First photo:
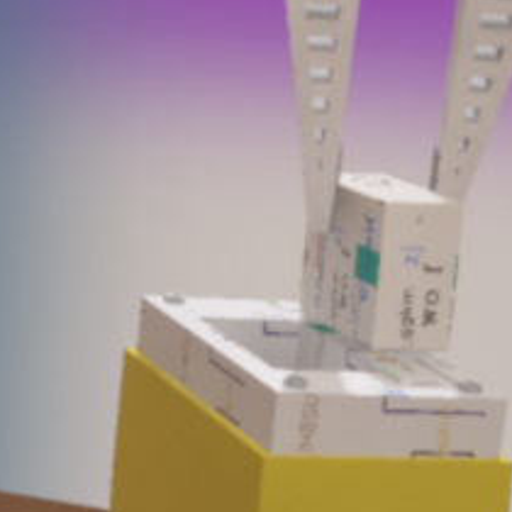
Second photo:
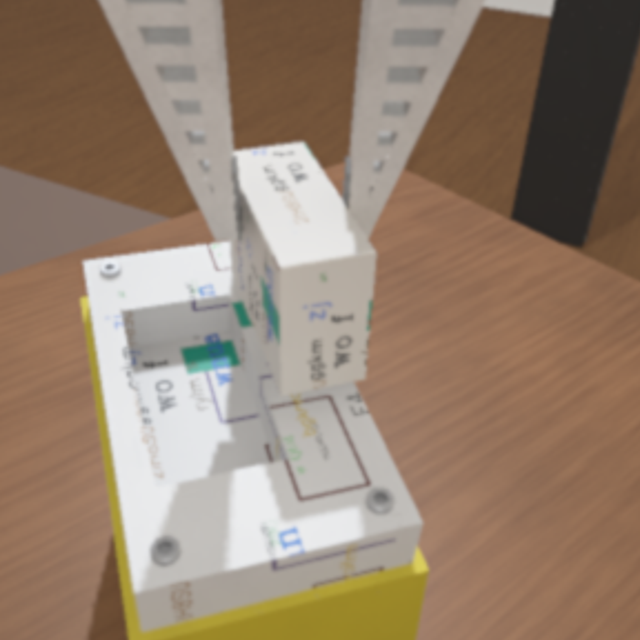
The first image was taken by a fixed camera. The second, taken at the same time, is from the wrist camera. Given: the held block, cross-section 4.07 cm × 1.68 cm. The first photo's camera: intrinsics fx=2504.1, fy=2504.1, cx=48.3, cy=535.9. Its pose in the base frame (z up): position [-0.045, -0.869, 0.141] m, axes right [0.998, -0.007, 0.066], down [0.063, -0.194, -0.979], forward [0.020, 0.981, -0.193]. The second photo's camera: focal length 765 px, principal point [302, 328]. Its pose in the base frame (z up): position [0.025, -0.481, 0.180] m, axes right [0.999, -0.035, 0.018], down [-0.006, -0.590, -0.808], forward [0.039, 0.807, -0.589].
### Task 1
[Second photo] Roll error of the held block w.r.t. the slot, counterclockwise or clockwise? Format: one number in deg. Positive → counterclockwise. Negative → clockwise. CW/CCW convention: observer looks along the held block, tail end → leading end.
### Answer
0
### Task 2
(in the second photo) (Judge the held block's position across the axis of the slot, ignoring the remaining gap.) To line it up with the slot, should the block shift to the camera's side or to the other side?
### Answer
the camera's side
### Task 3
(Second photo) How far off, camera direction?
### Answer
15.0 mm too far from the camera.
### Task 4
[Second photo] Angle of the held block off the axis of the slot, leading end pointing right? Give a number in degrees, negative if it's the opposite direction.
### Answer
2
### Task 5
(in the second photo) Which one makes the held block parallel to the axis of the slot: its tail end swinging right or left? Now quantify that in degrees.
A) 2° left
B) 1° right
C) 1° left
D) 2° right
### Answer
D
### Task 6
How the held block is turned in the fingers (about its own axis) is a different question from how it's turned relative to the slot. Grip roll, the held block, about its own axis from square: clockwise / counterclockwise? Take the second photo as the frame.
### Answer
Counterclockwise
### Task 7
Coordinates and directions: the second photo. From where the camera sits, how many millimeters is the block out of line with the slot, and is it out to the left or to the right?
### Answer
19.2 mm, to the right
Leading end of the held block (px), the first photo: [371, 330]
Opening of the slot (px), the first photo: [287, 343]
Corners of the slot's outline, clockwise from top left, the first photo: [196, 316], [300, 320], [386, 373], [274, 369]
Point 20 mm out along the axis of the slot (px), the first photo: [299, 245]
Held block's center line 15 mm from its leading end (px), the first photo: [378, 259]
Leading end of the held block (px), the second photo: [292, 322]
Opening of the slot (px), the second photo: [196, 377]
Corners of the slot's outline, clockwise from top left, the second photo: [120, 310], [228, 294], [289, 459], [155, 487]
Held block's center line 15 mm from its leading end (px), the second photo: [293, 263]
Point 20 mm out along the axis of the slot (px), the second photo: [191, 297]
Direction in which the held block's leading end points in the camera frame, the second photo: [-0.01, 0.76, 0.65]
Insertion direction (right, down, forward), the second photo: [-0.05, 0.75, 0.66]
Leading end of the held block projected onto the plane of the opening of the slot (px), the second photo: [292, 326]
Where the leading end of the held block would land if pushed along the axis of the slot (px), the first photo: [371, 336]
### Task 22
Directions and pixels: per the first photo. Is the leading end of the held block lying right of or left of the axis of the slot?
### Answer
Right
